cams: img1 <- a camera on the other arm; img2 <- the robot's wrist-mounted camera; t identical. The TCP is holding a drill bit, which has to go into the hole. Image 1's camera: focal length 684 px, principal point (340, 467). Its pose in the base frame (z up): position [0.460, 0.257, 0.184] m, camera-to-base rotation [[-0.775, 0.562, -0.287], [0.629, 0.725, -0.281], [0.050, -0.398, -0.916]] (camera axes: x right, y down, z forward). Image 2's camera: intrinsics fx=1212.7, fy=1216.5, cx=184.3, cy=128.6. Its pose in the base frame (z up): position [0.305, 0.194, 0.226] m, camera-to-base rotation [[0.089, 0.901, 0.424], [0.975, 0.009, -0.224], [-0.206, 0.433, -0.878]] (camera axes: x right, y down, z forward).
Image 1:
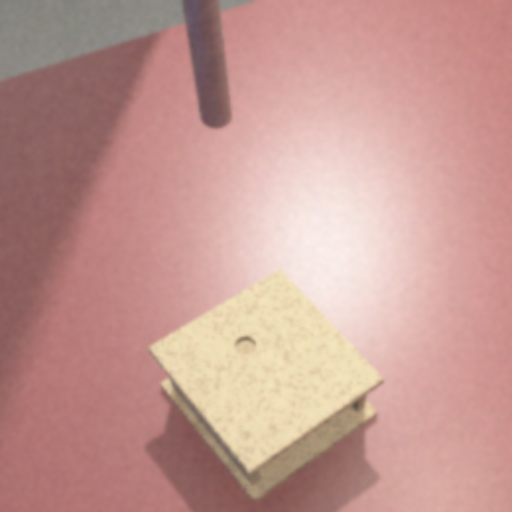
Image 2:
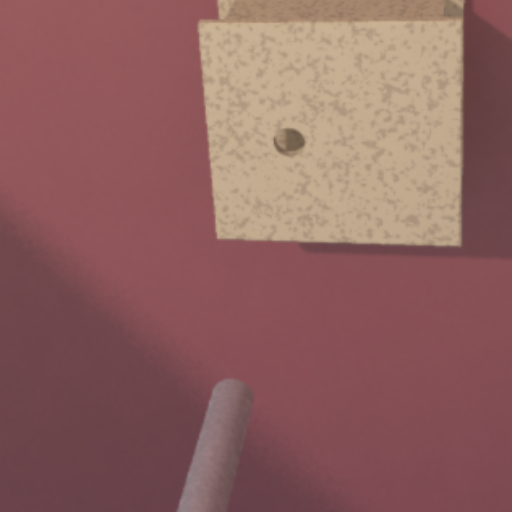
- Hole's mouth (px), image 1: (245, 345)
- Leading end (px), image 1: (216, 119)
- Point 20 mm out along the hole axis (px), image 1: (239, 300)
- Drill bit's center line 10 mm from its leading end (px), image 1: (209, 67)
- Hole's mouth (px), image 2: (289, 142)
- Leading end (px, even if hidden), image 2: (234, 393)
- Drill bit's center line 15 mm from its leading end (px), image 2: (213, 469)
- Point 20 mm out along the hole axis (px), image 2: (274, 193)
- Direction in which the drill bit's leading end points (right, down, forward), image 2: [0.21, -0.43, 0.88]
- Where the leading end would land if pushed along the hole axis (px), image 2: (301, 146)
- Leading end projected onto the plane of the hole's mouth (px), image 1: (247, 352)
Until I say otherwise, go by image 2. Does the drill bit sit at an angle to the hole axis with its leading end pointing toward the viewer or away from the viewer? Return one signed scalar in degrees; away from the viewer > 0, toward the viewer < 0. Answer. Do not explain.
0
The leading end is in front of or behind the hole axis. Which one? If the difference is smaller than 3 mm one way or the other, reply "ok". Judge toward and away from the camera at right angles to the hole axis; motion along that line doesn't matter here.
ok
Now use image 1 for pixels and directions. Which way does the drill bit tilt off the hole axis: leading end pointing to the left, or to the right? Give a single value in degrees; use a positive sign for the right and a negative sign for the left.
0
